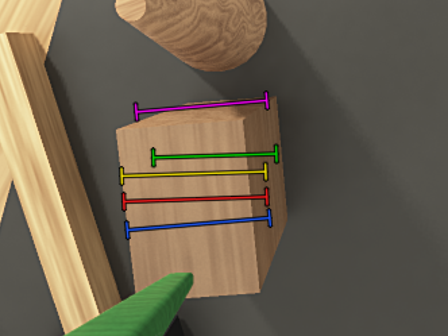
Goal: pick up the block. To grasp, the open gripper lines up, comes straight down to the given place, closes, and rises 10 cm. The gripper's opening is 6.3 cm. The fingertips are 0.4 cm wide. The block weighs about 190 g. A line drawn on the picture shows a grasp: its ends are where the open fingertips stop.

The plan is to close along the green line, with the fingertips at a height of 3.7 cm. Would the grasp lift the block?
Yes.
